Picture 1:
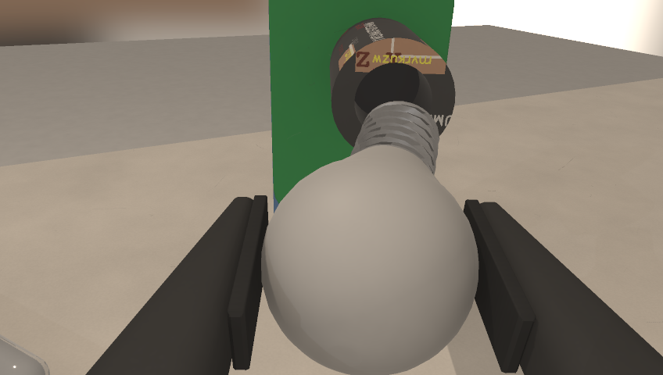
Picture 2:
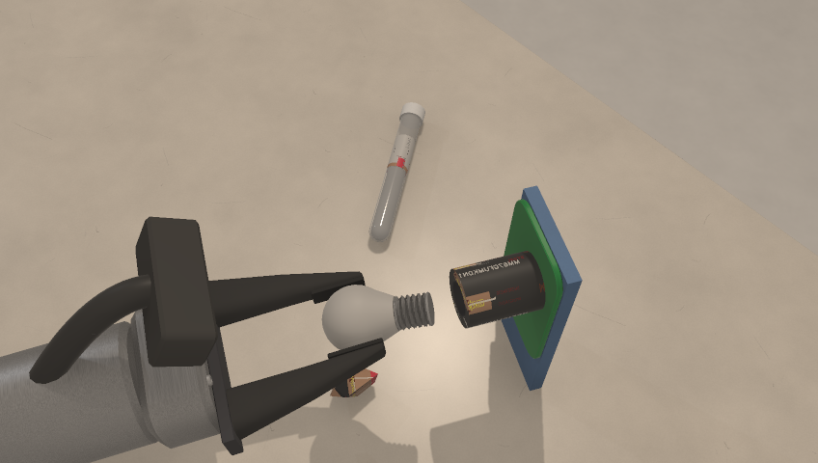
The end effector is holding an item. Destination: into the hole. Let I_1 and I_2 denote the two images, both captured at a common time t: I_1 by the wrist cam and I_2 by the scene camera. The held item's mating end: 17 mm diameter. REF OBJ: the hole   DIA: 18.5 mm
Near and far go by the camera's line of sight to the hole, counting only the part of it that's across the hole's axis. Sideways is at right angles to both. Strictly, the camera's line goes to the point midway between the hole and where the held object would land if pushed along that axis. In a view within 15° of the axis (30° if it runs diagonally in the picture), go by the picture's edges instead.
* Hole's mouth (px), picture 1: x=393, y=101
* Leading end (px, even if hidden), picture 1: x=400, y=133
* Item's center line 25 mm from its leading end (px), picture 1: x=380, y=210
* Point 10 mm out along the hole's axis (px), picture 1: x=399, y=114
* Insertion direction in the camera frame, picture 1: [-0.01, -0.43, 0.90]
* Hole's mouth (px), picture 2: x=458, y=298
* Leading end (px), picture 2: x=431, y=308
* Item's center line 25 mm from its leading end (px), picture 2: x=381, y=315
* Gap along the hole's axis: 13.7 mm
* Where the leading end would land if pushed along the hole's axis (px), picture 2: x=458, y=301
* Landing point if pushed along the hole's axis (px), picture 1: x=392, y=114

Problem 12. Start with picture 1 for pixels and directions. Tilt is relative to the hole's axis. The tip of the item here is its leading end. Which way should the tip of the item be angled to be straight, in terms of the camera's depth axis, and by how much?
Away from the camera, 7°

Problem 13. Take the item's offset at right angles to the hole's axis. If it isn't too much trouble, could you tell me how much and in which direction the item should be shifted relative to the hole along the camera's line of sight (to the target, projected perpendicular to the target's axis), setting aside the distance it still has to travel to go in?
2.7 mm toward the camera

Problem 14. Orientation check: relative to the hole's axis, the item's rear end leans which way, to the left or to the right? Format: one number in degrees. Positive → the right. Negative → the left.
-20

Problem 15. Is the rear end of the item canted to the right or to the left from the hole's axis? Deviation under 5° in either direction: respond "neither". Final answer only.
Left
